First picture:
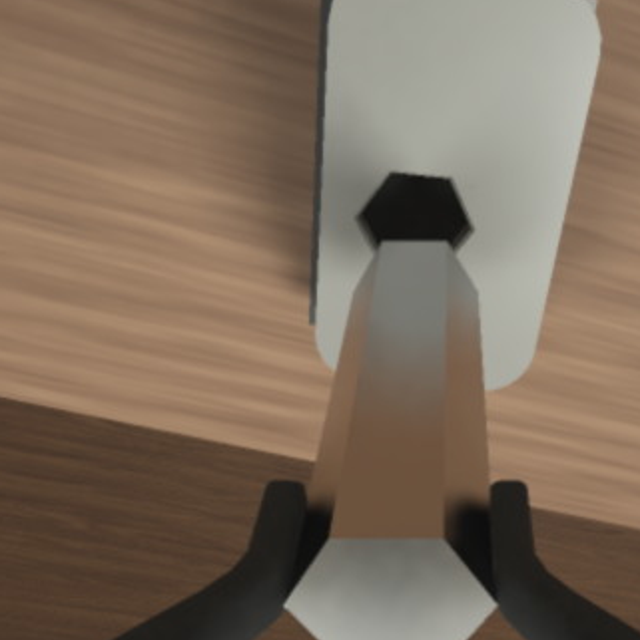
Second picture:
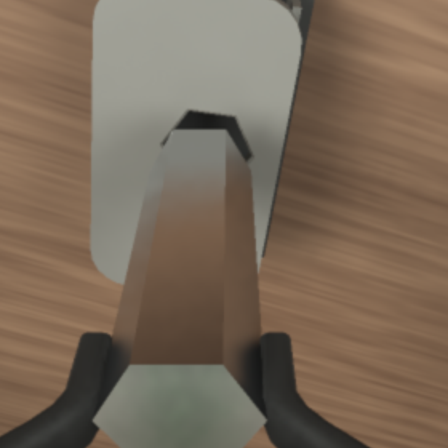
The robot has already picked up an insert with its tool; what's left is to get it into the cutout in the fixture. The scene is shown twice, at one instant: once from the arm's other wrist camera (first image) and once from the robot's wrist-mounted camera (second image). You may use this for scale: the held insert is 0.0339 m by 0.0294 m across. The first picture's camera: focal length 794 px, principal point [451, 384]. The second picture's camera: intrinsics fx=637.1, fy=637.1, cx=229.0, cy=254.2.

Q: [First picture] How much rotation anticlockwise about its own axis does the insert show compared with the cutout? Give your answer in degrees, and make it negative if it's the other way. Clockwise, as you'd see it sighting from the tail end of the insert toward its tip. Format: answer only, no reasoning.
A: 7
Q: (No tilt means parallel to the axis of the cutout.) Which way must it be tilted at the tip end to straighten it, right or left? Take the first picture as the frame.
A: left
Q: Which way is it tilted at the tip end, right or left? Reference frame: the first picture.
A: right
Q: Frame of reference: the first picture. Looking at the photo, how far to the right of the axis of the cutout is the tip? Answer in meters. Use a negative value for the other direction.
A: 0.000
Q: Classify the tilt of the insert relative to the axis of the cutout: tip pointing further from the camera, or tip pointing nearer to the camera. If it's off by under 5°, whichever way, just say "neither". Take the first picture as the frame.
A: neither
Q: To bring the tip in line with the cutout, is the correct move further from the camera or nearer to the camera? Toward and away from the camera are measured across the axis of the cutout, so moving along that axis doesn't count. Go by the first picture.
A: Nearer
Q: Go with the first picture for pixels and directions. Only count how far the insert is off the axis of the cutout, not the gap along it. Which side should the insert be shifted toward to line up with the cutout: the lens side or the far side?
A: the lens side
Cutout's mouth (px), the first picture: [415, 224]
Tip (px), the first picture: [415, 291]
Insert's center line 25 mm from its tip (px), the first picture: [412, 338]
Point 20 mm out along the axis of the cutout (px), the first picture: [415, 251]
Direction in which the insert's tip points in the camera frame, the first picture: [0.00, -0.56, 0.83]
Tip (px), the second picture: [200, 170]
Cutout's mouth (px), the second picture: [207, 151]
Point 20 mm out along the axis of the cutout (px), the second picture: [202, 174]
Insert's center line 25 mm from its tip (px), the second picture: [197, 207]
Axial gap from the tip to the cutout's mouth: 0.031 m
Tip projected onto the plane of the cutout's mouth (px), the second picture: [207, 134]
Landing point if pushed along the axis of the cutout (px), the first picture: [414, 245]
